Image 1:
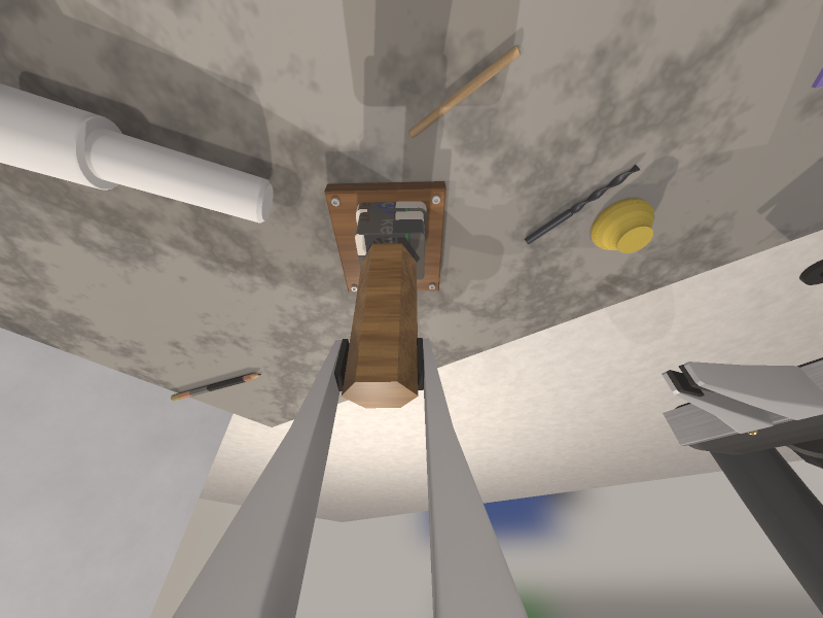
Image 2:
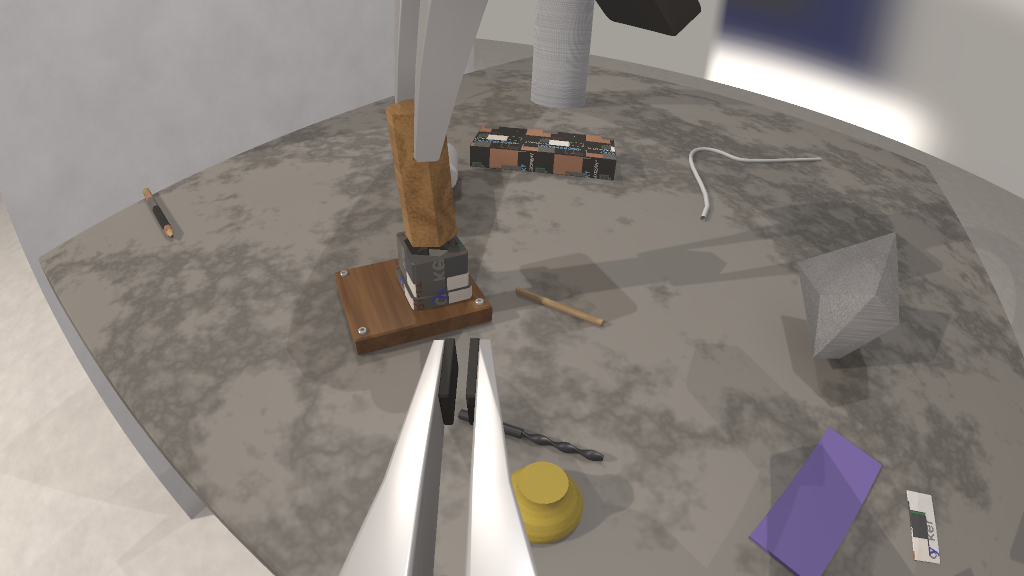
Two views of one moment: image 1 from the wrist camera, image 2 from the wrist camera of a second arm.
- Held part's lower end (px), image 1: (389, 262)
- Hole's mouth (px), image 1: (391, 258)
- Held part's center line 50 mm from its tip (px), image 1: (383, 342)
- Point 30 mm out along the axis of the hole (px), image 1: (389, 297)
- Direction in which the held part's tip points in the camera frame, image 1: [0.00, -0.79, 0.62]
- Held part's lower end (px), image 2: (431, 234)
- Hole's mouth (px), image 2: (430, 242)
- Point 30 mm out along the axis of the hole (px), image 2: (428, 193)
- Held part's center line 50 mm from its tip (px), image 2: (419, 150)
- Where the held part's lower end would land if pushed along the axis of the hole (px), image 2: (431, 241)
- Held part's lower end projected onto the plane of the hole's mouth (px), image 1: (389, 257)
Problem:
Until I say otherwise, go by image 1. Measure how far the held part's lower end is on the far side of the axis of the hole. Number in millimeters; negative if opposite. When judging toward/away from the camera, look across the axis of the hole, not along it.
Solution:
-0.6
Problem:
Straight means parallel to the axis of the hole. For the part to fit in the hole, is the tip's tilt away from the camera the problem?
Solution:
No
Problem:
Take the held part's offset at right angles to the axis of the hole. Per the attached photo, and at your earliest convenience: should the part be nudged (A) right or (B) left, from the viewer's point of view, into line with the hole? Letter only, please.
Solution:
A
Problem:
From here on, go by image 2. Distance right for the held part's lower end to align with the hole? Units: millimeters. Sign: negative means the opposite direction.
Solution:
-0.4
